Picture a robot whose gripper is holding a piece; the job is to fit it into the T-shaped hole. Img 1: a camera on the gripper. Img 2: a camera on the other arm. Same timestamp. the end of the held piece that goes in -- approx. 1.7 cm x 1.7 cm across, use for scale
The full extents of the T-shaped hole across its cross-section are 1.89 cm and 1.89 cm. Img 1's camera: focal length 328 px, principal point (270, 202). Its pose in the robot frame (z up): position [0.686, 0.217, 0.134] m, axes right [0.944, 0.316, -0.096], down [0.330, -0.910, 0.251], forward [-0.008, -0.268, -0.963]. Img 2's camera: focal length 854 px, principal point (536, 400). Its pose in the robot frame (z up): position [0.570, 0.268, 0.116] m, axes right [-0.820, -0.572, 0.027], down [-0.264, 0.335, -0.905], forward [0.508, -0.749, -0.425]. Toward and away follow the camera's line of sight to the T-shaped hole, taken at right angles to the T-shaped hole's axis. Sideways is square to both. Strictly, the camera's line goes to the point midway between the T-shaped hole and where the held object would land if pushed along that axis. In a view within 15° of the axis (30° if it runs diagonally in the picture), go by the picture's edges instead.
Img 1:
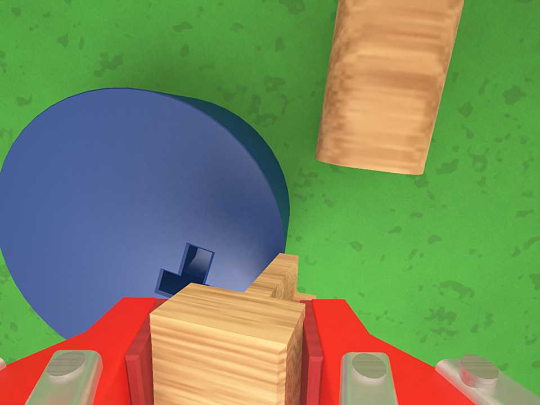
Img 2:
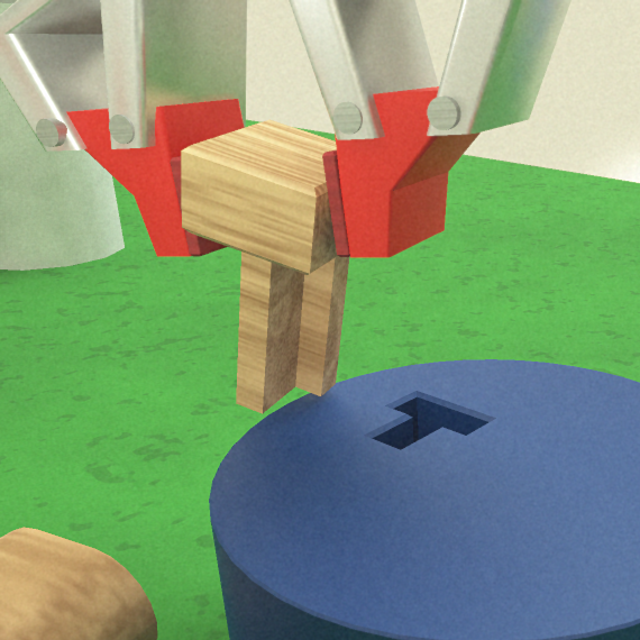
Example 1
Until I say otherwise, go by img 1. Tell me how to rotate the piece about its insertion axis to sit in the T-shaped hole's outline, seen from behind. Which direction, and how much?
Clockwise, 17.5 degrees

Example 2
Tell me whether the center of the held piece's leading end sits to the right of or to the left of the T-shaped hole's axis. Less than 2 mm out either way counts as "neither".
Right

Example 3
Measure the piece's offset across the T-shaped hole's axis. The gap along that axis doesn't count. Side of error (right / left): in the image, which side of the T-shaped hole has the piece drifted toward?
Right

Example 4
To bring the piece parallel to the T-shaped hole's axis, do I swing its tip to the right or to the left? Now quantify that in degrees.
13.3 degrees left

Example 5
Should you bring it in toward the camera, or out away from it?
Out away from it
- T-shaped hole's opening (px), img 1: (192, 276)
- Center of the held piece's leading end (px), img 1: (287, 281)
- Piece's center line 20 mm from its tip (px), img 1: (266, 314)
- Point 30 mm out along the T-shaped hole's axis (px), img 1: (149, 338)
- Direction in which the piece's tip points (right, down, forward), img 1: [0.31, -0.17, 0.94]
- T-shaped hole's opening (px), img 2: (420, 422)
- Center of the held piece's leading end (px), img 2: (274, 388)
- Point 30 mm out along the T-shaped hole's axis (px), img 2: (415, 268)
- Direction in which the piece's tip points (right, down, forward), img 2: [-0.22, 0.82, 0.53]
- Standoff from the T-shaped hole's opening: 2.9 mm
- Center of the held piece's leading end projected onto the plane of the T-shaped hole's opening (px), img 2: (276, 401)
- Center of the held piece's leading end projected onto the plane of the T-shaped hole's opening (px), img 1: (288, 277)
